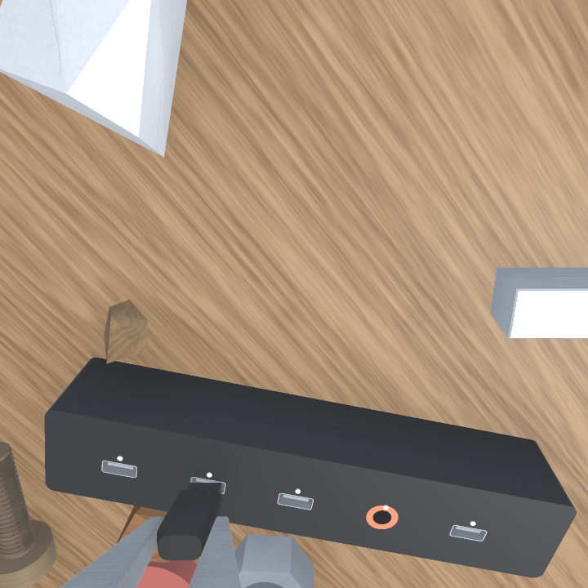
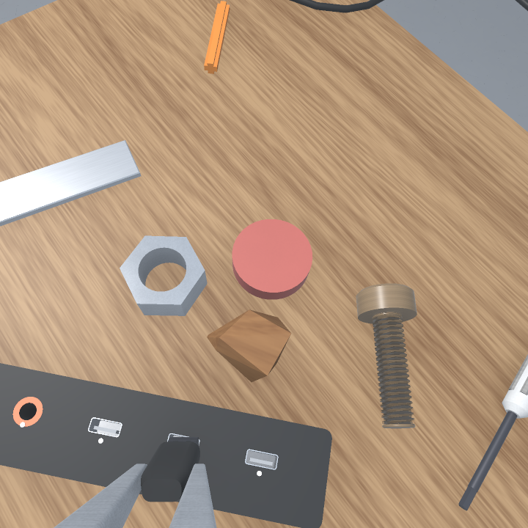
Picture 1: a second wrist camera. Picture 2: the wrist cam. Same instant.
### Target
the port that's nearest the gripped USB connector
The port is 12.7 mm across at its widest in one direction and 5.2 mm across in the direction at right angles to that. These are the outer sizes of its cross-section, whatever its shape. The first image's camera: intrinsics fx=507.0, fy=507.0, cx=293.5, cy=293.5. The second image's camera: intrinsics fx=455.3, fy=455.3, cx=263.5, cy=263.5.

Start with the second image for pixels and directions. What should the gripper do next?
Swing the gripped USB connector's tail end 3° to the right and 22° toward the top of the picture, pivoting on its tip. Twist it 11° clockwise, as seen from its tail end. Move the gripped USB connector 0.6 mm to the left. Then push it straight in.
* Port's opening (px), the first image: (207, 485)
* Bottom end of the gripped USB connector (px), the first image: (205, 488)
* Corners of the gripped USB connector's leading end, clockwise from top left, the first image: (189, 482), (221, 482), (221, 494), (189, 494)
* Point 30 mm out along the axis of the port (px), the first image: (188, 554)
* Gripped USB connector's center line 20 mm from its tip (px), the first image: (195, 512)
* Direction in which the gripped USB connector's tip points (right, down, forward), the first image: [0.00, -0.02, 1.00]
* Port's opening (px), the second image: (183, 443)
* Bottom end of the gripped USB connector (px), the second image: (184, 442)
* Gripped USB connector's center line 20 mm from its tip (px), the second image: (175, 461)
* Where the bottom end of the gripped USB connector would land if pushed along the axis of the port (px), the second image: (184, 442)
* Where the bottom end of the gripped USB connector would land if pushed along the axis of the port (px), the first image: (206, 486)
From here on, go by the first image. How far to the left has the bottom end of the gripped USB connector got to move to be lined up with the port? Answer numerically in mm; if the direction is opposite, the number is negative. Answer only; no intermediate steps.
-0.4
